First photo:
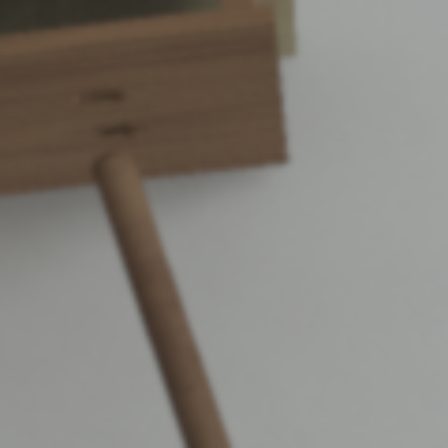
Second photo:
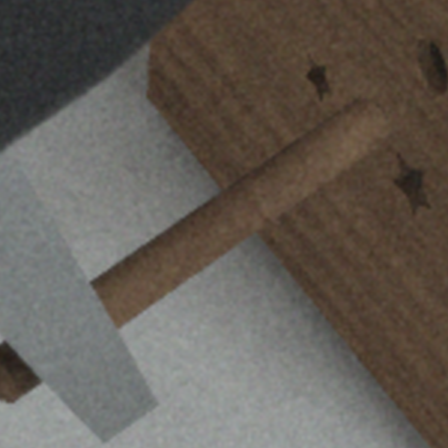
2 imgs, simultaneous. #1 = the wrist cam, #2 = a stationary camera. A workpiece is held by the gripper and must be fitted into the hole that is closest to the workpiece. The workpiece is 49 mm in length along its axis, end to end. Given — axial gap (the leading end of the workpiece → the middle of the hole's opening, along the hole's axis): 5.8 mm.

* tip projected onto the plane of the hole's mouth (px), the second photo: x=425, y=95
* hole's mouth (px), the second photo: x=430, y=65
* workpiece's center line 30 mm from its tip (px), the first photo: x=194, y=407
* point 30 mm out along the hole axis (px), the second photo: x=160, y=176
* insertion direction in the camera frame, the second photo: [0.86, -0.37, 0.35]
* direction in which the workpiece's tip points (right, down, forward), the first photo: [-0.32, -0.95, 0.02]

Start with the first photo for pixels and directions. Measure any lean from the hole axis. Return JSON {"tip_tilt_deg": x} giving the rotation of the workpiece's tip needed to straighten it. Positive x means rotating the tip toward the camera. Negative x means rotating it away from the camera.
{"tip_tilt_deg": 2}

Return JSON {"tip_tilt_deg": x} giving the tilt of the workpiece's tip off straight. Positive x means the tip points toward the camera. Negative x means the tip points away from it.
{"tip_tilt_deg": -2}
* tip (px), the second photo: x=375, y=116
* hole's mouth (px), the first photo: x=100, y=98
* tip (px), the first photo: x=109, y=156
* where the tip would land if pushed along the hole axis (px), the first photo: x=105, y=106
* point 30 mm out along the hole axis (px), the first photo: x=124, y=366
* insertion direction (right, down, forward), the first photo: [-0.10, -1.00, 0.00]

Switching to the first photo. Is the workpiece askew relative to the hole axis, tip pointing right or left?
left
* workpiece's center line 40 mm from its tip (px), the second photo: x=70, y=328

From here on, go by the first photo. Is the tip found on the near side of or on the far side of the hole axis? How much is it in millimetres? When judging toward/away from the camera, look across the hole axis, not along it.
far side, 4.1 mm

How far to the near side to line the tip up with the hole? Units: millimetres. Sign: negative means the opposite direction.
4.1
